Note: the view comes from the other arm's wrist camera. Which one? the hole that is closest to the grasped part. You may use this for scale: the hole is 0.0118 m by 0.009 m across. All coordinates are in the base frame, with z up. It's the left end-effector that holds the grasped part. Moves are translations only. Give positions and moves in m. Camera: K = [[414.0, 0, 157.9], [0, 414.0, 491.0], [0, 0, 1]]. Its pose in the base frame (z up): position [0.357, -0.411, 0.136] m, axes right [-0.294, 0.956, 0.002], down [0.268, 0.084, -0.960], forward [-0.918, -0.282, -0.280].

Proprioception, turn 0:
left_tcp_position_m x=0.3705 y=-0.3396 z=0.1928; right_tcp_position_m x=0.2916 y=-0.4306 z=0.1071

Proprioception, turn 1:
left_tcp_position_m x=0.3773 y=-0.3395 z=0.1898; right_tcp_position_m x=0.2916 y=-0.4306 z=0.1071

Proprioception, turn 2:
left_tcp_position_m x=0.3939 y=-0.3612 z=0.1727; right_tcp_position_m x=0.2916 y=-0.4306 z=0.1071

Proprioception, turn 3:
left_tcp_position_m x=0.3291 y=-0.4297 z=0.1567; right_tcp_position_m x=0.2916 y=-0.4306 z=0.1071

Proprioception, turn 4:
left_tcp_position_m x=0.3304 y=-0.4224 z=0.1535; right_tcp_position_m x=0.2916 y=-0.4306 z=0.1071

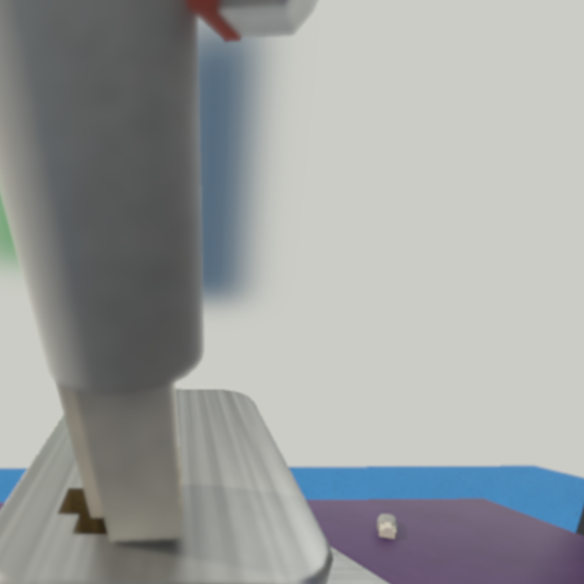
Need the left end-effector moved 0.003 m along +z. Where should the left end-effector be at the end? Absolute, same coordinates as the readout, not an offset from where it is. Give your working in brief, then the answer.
Now at x=0.3304 y=-0.4224 z=0.1535
Move by x=0.0000 y=0.0000 z=0.0030
x: 0.3304 + 0.0000 = 0.3304
y: -0.4224 + 0.0000 = -0.4224
z: 0.1535 + 0.0030 = 0.1565
Final answer: x=0.3304 y=-0.4224 z=0.1565
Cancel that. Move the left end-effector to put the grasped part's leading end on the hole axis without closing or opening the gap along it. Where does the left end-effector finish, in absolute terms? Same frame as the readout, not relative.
x=0.3299 y=-0.4263 z=0.1539
